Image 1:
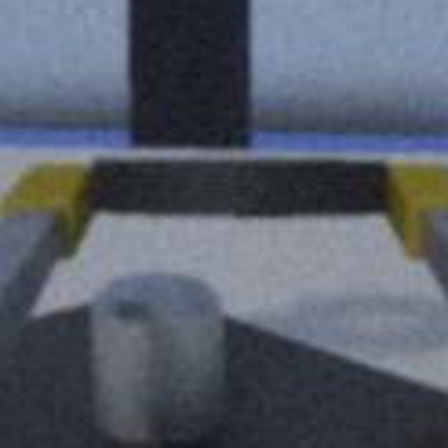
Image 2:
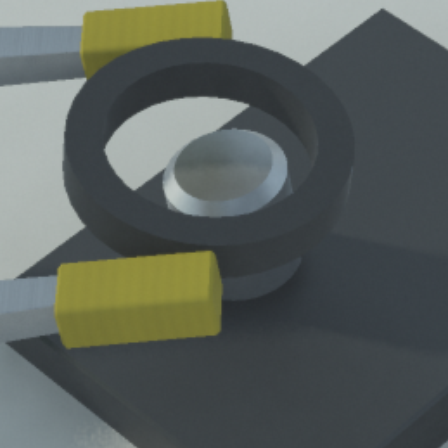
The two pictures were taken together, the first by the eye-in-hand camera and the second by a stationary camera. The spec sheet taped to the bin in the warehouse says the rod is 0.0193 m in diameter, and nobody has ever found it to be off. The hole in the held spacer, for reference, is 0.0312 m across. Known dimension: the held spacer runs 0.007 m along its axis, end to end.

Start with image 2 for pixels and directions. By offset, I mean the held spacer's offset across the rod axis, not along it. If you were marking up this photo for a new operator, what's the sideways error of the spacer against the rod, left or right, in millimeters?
Left, 2.5 mm
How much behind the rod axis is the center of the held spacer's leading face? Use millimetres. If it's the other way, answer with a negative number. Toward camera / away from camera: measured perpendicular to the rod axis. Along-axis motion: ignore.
-12.0
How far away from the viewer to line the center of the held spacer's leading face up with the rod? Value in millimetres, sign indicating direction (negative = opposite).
12.0
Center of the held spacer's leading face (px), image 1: (239, 212)
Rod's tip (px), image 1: (155, 287)
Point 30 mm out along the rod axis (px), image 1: (152, 84)
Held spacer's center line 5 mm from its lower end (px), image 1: (240, 178)
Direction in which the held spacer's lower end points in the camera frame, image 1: [-0.01, 1.00, -0.07]
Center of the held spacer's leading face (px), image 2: (207, 172)
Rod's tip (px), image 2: (223, 165)
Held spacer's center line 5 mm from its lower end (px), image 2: (210, 149)
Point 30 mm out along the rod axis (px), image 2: (192, 25)
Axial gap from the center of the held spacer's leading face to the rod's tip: 11.5 mm
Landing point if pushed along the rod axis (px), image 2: (219, 224)
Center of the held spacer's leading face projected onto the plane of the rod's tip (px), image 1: (239, 288)
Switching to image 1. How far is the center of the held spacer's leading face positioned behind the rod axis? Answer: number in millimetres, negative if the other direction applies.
-0.6
